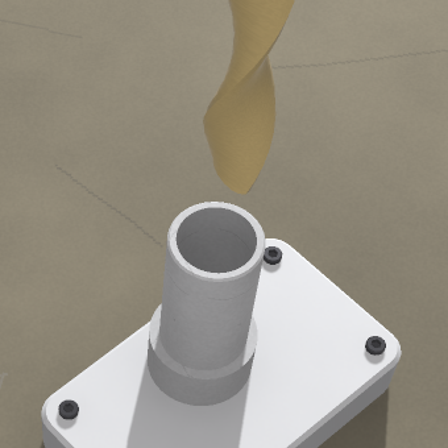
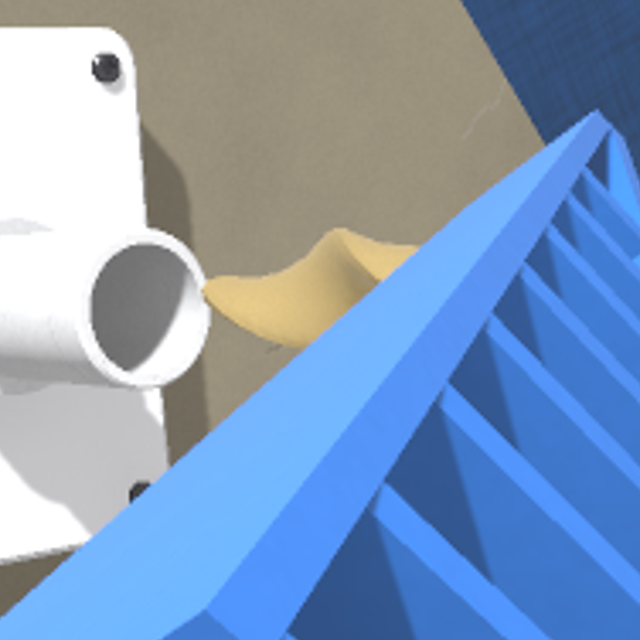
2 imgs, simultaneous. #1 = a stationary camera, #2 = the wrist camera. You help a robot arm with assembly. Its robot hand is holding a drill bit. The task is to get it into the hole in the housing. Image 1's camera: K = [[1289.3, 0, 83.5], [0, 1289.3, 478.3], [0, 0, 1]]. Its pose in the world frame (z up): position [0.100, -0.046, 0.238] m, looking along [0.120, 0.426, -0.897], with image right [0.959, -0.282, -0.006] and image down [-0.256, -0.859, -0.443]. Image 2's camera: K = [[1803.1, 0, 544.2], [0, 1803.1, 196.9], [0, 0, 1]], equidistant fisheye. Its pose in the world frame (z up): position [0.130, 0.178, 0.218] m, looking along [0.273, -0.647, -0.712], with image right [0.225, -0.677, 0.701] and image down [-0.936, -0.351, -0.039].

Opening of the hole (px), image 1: (216, 239)
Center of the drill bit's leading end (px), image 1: (231, 171)
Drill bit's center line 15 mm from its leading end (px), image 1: (242, 97)
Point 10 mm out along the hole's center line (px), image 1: (221, 203)
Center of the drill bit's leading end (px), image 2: (249, 304)
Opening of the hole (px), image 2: (146, 309)
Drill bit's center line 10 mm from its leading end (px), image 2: (302, 295)
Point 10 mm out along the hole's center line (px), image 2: (197, 310)
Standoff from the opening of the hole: 19 mm
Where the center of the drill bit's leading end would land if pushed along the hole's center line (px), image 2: (151, 303)
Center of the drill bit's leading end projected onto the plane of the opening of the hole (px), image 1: (221, 240)
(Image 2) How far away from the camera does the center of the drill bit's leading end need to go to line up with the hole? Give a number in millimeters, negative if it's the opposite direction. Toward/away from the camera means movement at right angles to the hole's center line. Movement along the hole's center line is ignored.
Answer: -1
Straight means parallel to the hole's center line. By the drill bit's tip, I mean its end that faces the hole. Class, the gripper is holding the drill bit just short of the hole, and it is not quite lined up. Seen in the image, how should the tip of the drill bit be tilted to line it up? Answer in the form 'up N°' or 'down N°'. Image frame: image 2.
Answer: up 5°
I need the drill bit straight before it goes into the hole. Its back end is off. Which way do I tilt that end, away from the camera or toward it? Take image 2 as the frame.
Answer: Away from the camera.
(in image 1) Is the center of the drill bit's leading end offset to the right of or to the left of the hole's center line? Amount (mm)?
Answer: 1 mm right
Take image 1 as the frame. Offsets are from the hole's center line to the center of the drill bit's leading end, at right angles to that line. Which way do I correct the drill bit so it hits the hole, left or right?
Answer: left
